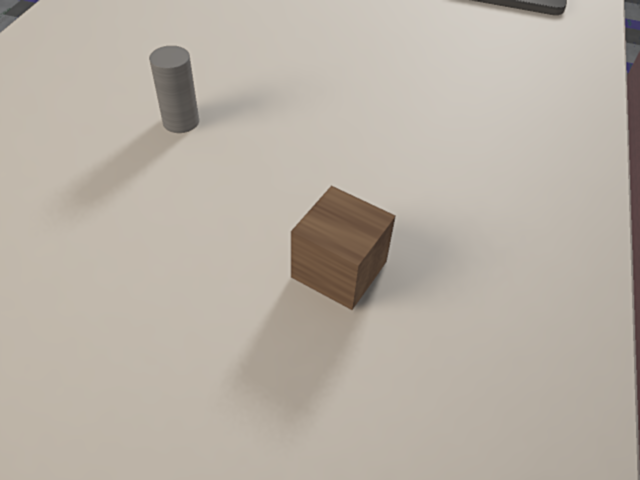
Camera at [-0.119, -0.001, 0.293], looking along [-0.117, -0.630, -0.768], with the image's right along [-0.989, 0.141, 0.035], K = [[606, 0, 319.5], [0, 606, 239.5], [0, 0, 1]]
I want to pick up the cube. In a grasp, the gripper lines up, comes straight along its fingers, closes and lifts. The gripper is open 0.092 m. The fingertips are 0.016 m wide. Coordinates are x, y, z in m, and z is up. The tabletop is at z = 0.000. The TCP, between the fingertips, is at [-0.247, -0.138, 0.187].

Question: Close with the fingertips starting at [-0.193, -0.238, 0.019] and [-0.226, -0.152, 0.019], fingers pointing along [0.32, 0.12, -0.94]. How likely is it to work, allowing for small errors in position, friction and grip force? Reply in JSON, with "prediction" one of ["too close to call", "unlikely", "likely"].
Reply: {"prediction": "unlikely"}
